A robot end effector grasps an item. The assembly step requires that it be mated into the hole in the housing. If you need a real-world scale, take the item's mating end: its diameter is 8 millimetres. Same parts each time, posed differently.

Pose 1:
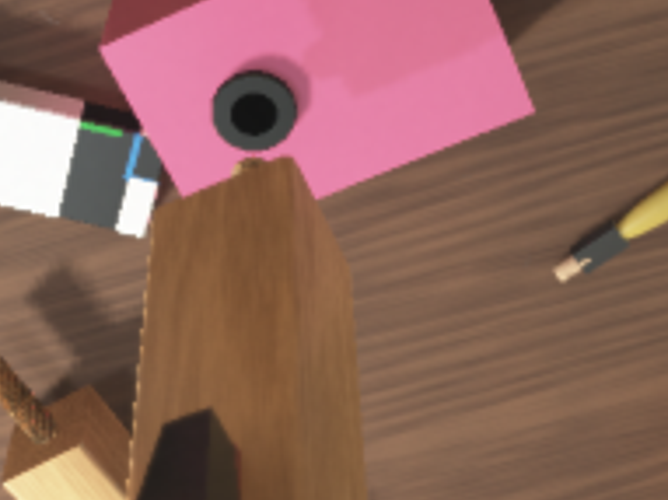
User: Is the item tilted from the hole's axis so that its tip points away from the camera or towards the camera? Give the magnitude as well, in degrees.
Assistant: 0 degrees

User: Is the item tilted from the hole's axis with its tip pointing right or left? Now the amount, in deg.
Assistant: 0 degrees

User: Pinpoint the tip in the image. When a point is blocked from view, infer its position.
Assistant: (253, 175)

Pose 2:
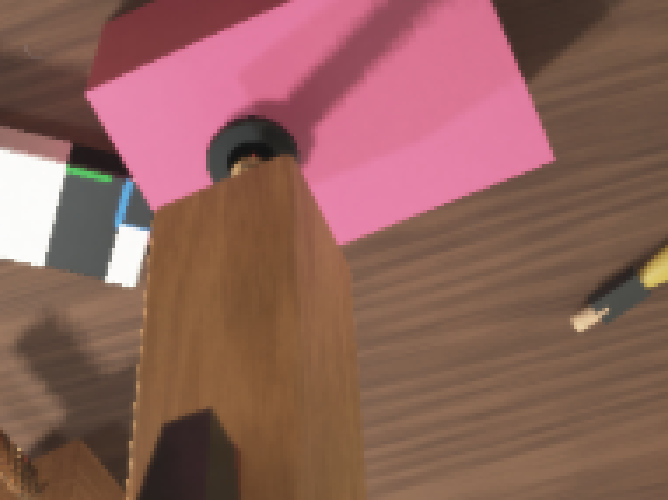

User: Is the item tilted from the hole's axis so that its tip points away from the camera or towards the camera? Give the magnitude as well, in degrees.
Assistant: 0 degrees

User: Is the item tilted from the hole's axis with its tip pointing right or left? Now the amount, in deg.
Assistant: 0 degrees

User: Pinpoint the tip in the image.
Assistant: (253, 175)

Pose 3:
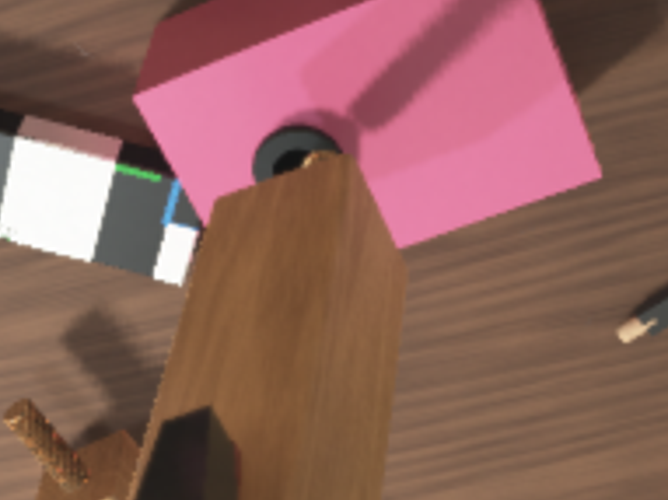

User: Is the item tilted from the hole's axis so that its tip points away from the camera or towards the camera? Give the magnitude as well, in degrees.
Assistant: 0 degrees

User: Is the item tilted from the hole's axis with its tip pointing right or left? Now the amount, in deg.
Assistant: 4 degrees right

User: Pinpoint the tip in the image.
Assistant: (325, 169)

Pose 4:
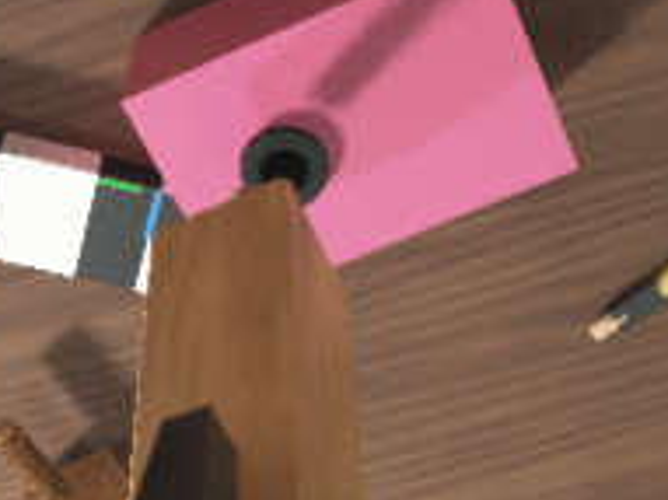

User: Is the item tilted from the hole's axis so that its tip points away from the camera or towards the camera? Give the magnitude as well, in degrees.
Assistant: 2 degrees away

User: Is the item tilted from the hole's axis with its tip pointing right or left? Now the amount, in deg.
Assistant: 0 degrees

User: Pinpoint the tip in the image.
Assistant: (248, 205)

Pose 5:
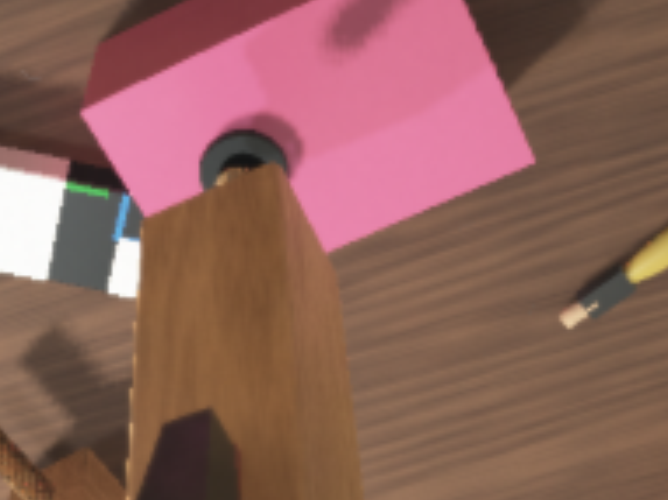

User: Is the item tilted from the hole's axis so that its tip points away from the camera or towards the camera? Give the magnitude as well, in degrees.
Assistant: 1 degree away

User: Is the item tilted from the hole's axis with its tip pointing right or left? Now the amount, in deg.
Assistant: 1 degree left

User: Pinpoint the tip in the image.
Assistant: (237, 186)

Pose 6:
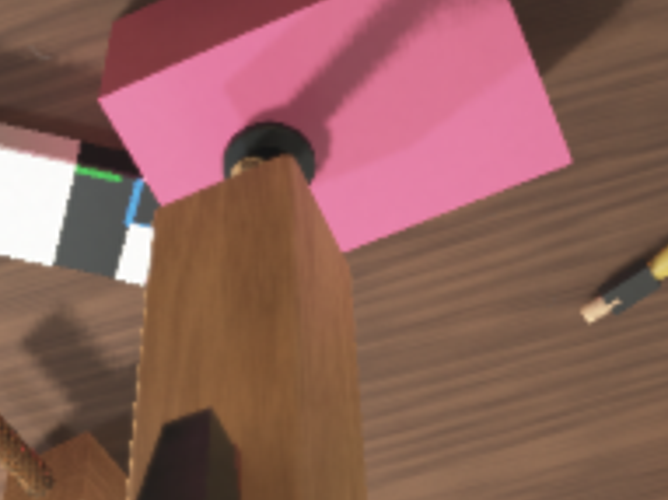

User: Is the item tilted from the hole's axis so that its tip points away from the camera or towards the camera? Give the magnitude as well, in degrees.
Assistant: 2 degrees away

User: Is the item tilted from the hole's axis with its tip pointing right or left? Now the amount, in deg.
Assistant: 1 degree right

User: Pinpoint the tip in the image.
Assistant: (253, 175)

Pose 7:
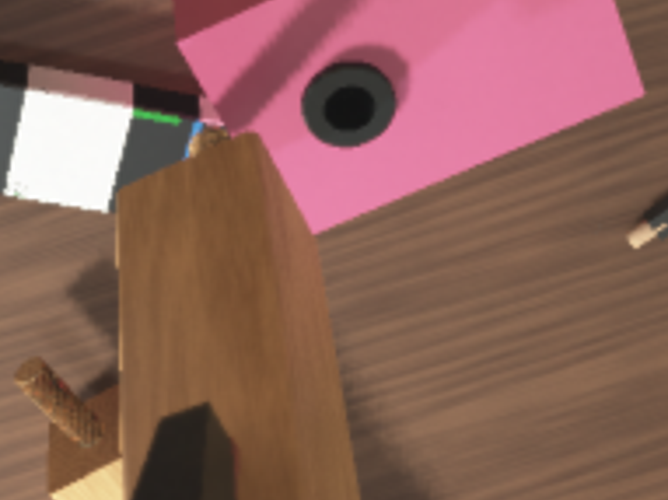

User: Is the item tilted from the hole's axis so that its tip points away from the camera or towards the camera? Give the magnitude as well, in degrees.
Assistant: 3 degrees away

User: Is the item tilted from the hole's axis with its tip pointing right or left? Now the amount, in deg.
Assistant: 1 degree right

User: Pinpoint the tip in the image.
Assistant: (211, 146)
